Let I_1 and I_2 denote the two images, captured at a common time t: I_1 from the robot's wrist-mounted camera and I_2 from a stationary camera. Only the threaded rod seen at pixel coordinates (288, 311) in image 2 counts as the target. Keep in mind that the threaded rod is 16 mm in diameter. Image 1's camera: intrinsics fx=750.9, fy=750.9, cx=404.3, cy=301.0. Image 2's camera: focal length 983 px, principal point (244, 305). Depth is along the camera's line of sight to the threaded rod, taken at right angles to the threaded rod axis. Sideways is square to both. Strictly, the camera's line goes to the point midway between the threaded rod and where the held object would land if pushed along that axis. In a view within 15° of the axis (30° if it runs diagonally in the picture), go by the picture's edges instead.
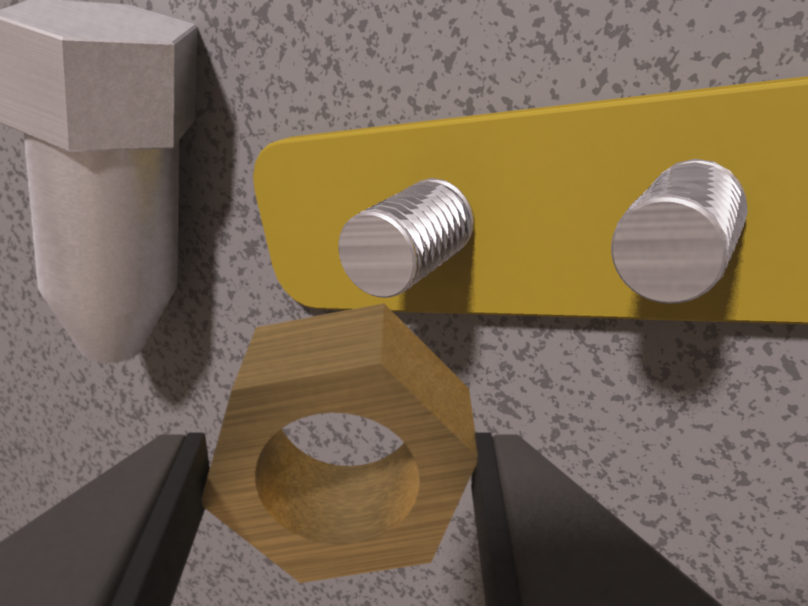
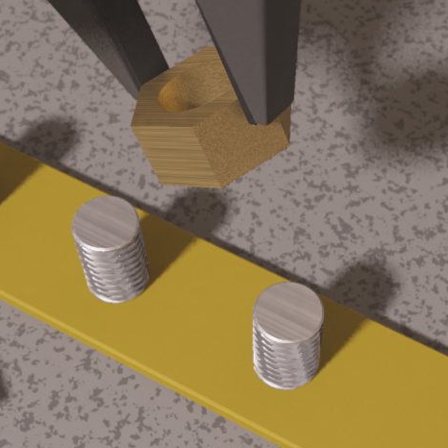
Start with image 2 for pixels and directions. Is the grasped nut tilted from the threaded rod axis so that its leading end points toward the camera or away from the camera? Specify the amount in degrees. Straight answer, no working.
Toward, 20°
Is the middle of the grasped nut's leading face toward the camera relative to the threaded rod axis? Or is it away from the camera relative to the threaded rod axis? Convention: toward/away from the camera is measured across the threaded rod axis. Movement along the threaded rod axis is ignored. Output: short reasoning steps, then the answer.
Image 2: leading end at (227, 145), threaded rod at (288, 311)
Image 1: leading end at (346, 408), threaded rod at (374, 256)
Let g be the gap along the axis, d the offset away from image 2's camera, and s the offset to the right in image 2
s ≈ -12.6 mm
In image 2 it looks 30.7 mm out along the axis: 0.49 g + 0.87 d + 0.05 s = 30.7
In image 1 it looks 12.4 mm out along the axis: 0.6 g - 0.05 d + 0.8 s = 12.4
Solving: g = 38.7 mm, d = 14.2 mm
Answer: Away
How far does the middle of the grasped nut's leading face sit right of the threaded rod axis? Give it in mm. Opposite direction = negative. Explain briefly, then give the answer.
Leading end at (227, 145), threaded rod at (288, 311)
Gap along the axis ≈ 38.6 mm
Pushed straight on, it lands at (231, 254)
Its miss has a component of 57.2 px left
Scale that way ≈ 4.54 px/mm
Offset = 57.2 / 4.54 = 12.6 mm
Answer: -12.6
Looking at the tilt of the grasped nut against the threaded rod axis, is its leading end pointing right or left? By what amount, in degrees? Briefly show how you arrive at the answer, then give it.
Leading end at (227, 145)
10 mm back along its center line: (207, 101)
If it were straight, that would be at (225, 110)
The difference has a component of 19.6 px left
At about 5.48 px/mm, that's 19.6 / 5.48 = 3.6 mm
Its rear end leans asin(3.6 / 10) = 21° that way, so its leading end points right
Answer: Right, 21°
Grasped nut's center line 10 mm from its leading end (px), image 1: (340, 460)
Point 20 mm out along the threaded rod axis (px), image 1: (306, 298)
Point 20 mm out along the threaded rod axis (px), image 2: (291, 261)
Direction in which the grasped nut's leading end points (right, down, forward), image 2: [0.36, 0.71, 0.60]
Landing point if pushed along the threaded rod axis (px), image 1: (476, 293)
